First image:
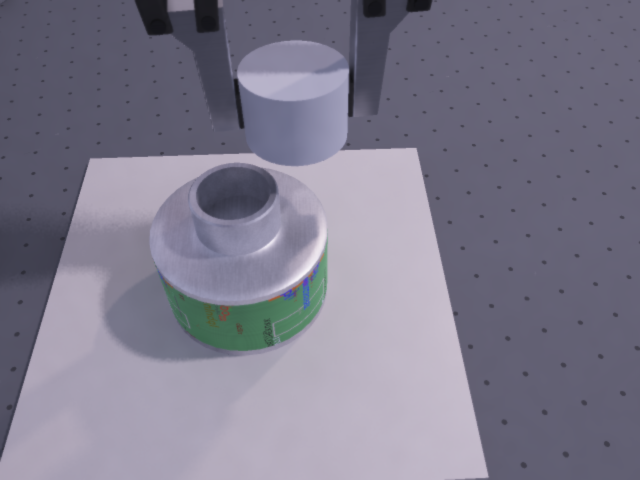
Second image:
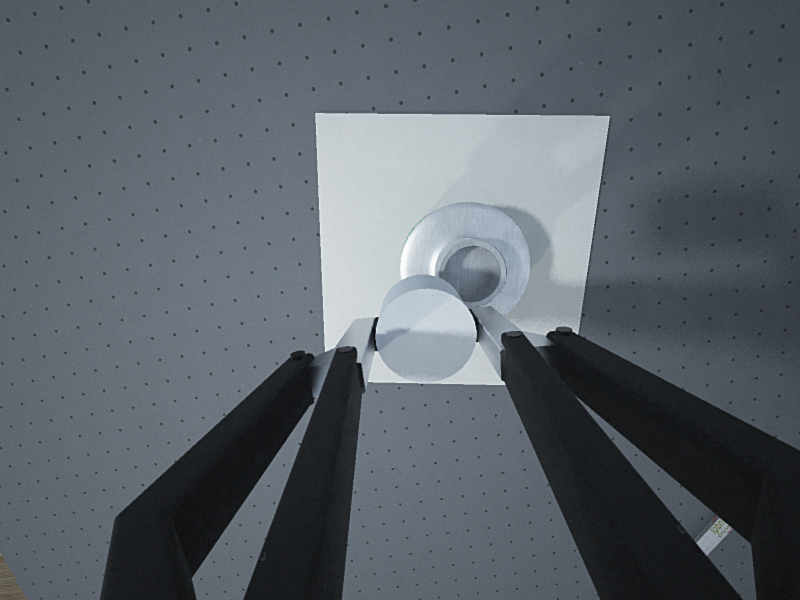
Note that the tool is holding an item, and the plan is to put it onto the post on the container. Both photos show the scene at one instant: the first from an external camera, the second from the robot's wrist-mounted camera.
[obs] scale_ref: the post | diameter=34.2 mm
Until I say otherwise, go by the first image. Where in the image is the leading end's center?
[296, 133]
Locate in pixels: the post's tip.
[233, 192]
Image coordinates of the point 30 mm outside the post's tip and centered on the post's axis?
[222, 129]
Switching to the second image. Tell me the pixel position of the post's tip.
[472, 274]
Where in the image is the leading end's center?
[422, 314]
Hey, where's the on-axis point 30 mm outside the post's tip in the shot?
[487, 285]
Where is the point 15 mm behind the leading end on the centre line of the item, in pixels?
[423, 326]
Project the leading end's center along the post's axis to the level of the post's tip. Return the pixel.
[420, 308]
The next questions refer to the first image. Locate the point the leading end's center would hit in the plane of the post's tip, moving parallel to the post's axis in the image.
[297, 158]
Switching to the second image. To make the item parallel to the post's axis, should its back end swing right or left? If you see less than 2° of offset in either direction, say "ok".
ok
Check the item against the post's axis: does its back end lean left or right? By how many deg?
0°
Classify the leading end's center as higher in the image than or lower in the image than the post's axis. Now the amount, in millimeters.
17.2 mm lower
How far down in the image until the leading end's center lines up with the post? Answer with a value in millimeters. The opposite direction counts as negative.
-17.2
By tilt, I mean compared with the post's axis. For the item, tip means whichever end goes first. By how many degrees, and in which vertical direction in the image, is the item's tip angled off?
3° up
